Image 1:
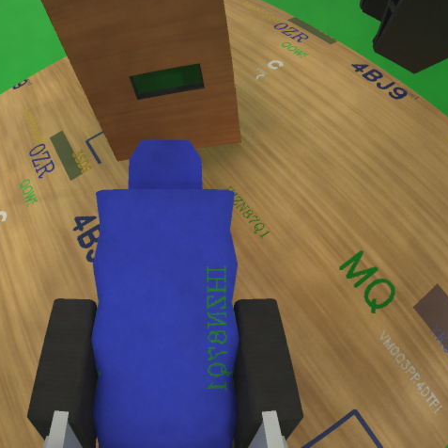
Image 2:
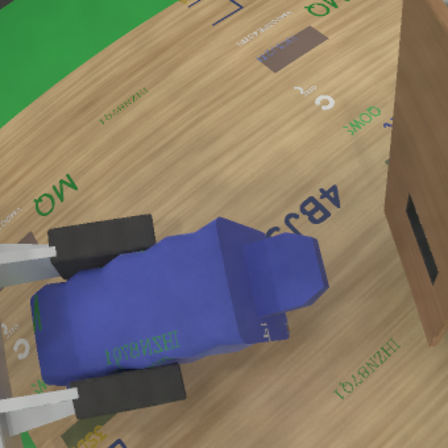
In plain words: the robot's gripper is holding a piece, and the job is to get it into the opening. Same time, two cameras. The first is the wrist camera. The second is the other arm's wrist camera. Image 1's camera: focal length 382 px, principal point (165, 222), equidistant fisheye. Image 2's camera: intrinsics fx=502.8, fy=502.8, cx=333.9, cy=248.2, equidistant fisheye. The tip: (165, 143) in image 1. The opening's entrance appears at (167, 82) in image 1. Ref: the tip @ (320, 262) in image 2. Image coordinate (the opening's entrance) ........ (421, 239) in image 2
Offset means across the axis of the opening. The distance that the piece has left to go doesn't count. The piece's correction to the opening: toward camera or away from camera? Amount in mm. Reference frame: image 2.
Toward camera, 1.7 mm.
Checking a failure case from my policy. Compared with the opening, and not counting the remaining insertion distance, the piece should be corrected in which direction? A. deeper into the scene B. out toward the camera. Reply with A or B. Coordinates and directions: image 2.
B
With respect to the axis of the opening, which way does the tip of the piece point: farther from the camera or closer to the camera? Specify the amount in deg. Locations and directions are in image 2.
18.4° closer
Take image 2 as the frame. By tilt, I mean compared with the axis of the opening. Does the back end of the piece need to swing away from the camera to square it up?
No
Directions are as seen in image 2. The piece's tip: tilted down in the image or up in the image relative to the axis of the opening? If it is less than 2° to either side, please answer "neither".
up
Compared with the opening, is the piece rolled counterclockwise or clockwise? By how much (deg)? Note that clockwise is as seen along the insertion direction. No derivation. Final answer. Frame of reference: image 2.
12.4° clockwise
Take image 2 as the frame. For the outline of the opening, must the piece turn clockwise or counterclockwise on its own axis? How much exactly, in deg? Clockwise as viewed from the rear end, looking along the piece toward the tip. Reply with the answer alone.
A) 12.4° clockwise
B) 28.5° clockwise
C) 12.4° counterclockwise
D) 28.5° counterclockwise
C
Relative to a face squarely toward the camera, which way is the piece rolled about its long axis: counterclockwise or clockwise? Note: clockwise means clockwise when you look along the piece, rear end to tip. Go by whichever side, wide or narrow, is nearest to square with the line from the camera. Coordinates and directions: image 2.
counterclockwise
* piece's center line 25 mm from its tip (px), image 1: (165, 234)
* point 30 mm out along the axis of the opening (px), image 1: (169, 150)
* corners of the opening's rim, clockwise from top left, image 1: (130, 77), (198, 64), (203, 87), (138, 98)
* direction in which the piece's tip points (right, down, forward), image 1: [0.00, -0.97, 0.24]
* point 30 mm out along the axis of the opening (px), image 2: (304, 269)
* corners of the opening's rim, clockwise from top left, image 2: (409, 194), (437, 270), (432, 284), (406, 211)
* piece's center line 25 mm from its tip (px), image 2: (234, 288)
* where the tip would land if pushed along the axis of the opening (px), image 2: (419, 237)
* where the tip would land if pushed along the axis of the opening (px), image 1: (164, 86)
